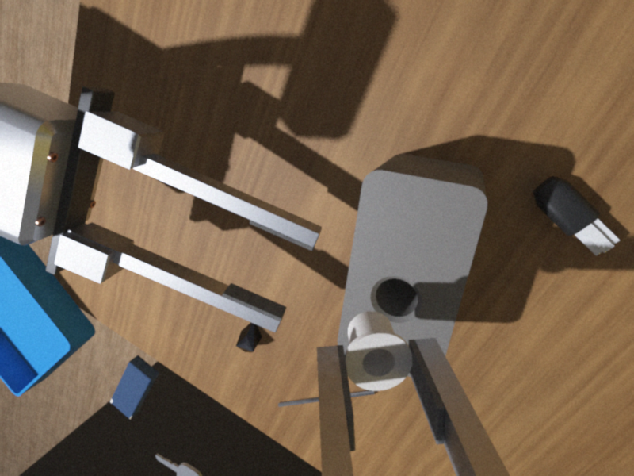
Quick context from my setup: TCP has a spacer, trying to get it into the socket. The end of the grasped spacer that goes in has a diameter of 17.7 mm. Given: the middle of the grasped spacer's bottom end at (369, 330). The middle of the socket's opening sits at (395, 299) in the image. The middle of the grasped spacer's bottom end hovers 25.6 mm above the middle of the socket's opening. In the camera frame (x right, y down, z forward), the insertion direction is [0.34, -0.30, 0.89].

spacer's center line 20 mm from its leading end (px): (378, 361)
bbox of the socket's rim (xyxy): [374, 280, 417, 318]
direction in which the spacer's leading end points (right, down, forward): [-0.03, -0.33, 0.94]
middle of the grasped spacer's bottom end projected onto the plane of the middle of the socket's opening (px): (382, 302)
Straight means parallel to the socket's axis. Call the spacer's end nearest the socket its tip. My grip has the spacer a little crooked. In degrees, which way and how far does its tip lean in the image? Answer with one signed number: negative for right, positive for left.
21°
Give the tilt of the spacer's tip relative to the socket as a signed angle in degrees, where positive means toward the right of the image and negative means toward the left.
-21°
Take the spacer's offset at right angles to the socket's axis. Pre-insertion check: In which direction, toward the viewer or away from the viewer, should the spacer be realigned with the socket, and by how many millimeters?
Toward the viewer, 3.7 mm
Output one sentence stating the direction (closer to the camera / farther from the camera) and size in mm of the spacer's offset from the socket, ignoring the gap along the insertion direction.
The spacer is 3.7 mm farther from the camera.
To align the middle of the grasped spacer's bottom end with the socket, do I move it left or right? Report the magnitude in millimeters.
right, 4.9 mm
